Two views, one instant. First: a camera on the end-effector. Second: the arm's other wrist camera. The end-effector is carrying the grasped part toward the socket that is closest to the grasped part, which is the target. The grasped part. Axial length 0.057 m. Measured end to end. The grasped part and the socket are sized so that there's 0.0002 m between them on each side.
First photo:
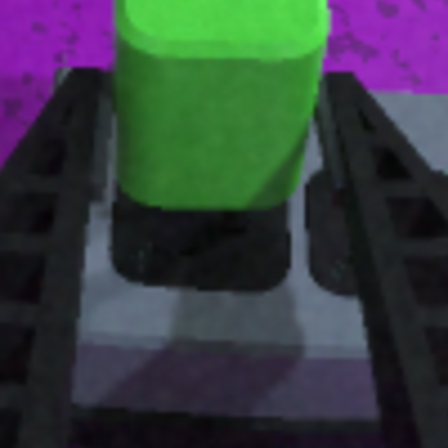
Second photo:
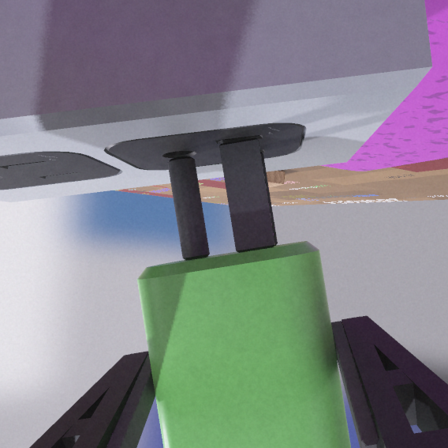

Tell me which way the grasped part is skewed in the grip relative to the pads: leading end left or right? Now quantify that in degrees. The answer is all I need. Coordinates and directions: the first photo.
1° left
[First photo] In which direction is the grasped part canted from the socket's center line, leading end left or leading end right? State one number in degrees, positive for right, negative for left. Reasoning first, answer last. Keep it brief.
Leading end at [201, 219]
50 mm back along its center line: [219, 25]
If it were straight, that would be at [233, 26]
The difference has a component of 13.8 px left
At about 6.84 px/mm, that's 13.8 / 6.84 = 2.0 mm
Its tail end leans asin(2.0 / 50) = 2° that way, so its leading end points right
Answer: 2
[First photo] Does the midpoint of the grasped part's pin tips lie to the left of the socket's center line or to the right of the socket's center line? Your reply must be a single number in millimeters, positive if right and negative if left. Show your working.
Leading end at [201, 219], socket at [201, 220]
Gap along the axis ≈ 0.5 mm
Pushed straight in, it lands at [200, 220]
Its miss has a component of 0.4 px left
Scale that way ≈ 5.62 px/mm
Offset = 0.4 / 5.62 = 0.1 mm
Answer: -0.1
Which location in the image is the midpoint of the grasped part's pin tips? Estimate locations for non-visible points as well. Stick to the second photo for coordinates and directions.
[213, 153]
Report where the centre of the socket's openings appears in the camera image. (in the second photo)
[213, 150]
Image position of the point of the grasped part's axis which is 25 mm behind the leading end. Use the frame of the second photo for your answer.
[236, 295]
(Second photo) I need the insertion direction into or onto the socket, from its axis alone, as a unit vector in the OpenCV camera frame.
[-0.12, -0.99, 0.00]
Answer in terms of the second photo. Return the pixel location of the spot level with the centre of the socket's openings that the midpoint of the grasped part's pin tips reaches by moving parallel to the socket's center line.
[213, 150]
